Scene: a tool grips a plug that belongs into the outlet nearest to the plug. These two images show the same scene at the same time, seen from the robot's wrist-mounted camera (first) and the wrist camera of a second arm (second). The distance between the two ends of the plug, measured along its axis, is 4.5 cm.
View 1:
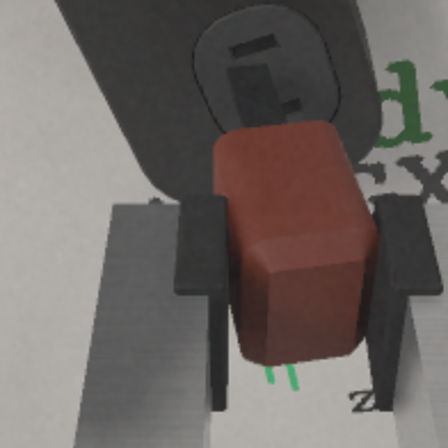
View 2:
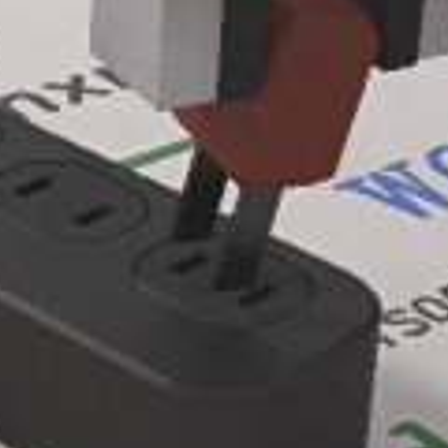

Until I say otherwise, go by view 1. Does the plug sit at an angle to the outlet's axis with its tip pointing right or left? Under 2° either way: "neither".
left
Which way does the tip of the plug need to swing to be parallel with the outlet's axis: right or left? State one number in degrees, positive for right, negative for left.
10
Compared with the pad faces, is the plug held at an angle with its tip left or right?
left
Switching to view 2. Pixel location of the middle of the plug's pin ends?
(209, 264)
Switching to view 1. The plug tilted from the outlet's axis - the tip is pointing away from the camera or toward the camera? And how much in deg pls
6° toward
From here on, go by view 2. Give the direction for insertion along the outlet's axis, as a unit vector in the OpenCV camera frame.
[-0.05, 0.88, 0.48]
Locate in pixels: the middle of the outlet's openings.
(224, 278)
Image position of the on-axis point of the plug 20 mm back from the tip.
(246, 144)
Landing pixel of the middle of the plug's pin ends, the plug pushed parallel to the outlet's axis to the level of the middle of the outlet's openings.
(207, 288)
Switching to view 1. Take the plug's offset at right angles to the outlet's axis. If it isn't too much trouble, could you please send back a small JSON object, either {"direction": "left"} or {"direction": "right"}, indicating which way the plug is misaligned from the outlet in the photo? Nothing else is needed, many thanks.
{"direction": "left"}
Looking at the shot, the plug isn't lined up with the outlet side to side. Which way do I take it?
Right
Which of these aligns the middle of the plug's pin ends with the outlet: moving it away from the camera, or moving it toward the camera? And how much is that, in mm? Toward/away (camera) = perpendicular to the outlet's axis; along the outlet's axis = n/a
1.2 mm toward
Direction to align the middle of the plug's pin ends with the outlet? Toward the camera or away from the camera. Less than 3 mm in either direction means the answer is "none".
none
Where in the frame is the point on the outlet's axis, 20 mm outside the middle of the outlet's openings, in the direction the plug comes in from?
(270, 152)
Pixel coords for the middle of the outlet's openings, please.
(267, 80)
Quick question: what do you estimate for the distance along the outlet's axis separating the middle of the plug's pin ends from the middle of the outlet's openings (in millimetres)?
3.9
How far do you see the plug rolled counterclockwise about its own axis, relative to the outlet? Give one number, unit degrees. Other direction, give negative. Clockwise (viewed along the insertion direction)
-19
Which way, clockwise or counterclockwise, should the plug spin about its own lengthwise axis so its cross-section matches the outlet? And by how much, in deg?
19° counterclockwise
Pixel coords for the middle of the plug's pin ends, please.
(245, 100)
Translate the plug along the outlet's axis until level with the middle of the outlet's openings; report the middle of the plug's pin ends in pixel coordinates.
(245, 87)
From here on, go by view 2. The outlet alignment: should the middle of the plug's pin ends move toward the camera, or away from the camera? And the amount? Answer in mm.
3.0 mm away
